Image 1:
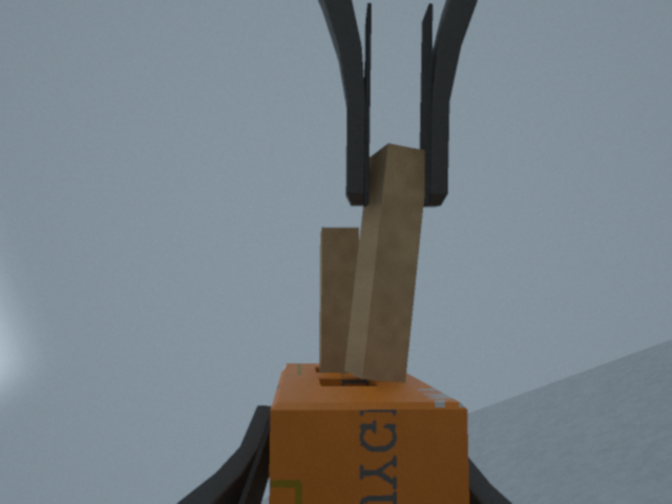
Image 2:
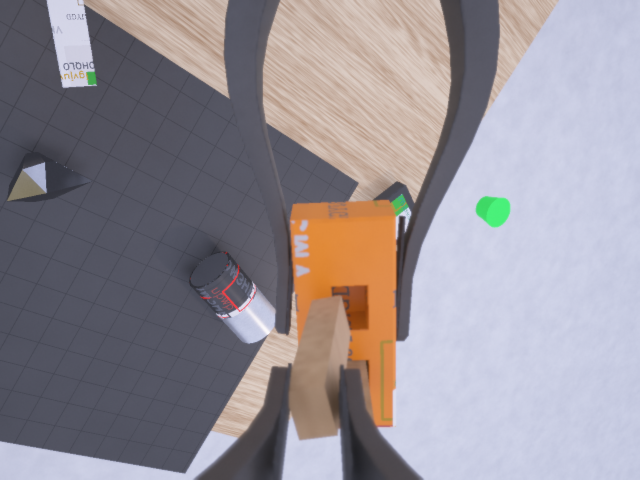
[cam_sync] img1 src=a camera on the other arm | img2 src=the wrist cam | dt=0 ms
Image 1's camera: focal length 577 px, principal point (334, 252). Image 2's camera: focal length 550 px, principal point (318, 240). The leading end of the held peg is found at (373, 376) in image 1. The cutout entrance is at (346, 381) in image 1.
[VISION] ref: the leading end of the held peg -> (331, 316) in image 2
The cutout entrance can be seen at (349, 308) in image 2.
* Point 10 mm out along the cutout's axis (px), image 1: (347, 323)
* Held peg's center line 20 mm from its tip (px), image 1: (385, 264)
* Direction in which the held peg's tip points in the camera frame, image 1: [-0.12, 0.99, -0.11]
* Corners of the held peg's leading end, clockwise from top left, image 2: (311, 300), (341, 295), (350, 333), (321, 338)
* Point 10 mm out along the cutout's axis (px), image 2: (352, 327)
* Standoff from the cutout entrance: 1 mm
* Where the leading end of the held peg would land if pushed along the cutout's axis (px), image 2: (331, 315)
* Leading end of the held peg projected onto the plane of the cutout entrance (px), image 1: (373, 380)

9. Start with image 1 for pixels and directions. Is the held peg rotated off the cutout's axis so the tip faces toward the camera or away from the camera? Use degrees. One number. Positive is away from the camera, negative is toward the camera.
0

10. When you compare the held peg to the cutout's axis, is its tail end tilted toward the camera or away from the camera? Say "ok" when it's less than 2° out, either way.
ok

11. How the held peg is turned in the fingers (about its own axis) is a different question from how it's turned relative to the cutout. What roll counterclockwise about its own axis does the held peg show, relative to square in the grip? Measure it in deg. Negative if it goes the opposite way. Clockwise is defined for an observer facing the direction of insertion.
15

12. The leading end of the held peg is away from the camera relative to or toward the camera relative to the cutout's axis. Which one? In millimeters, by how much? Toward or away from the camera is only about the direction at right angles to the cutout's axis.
2 mm away

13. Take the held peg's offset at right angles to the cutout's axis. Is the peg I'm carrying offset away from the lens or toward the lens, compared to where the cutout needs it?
It's offset away from the lens.

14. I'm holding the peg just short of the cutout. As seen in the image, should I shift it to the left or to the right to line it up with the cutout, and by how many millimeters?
To the left, 5 mm

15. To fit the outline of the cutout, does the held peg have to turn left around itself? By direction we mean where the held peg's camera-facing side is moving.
Yes

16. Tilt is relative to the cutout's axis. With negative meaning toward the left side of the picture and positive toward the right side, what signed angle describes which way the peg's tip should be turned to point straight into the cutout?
+6°

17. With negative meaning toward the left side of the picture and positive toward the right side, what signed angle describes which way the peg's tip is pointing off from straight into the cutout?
-6°

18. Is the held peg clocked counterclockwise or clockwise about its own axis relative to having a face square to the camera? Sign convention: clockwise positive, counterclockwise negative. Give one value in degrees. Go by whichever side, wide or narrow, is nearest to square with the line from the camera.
-19
